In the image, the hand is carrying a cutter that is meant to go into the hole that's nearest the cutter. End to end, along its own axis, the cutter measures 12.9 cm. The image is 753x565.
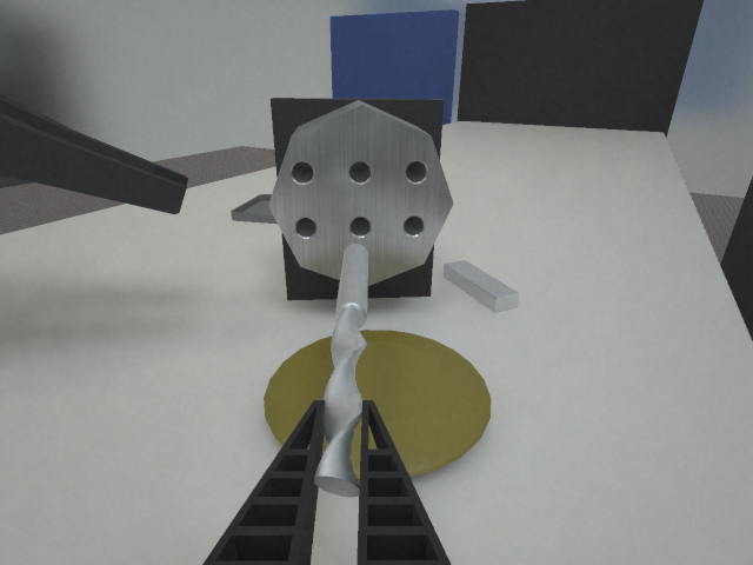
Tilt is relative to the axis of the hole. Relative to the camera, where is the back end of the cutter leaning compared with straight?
Away from the camera
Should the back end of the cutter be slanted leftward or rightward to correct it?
It should be slanted rightward.
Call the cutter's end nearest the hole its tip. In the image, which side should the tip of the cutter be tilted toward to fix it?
Left
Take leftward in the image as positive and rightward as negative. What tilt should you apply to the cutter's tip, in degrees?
4°
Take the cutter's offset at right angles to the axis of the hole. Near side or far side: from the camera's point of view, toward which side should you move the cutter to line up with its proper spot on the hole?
Far side
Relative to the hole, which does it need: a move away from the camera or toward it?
away
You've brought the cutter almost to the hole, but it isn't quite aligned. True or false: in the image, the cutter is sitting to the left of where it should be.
True
